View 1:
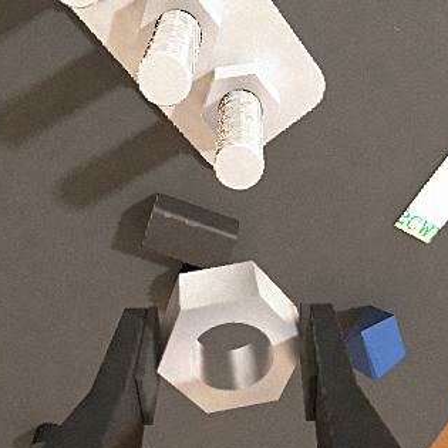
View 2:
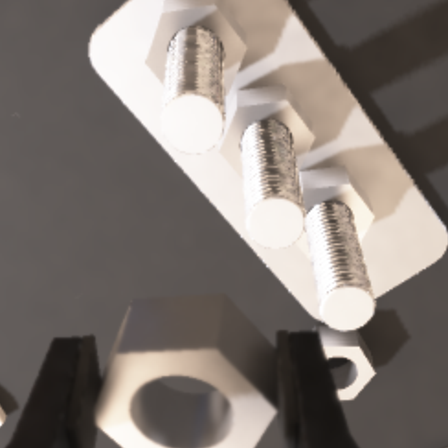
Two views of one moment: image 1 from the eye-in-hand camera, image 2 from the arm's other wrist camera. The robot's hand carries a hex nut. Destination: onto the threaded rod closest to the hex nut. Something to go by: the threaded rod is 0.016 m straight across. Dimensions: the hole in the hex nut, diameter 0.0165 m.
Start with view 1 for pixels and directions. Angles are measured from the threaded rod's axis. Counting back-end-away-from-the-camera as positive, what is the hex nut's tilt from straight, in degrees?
-4 degrees
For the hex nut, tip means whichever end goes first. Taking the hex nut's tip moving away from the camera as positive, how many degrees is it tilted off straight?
4°
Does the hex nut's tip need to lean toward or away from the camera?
It needs to lean toward the camera.
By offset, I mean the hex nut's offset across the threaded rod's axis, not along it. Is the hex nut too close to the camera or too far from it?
Too close
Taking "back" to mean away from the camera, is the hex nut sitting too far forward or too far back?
too far forward
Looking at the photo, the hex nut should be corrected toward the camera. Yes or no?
No
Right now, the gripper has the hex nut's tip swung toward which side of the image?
Left
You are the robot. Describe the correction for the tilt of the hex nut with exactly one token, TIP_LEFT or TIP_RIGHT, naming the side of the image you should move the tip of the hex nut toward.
TIP_RIGHT
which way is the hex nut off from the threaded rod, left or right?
left
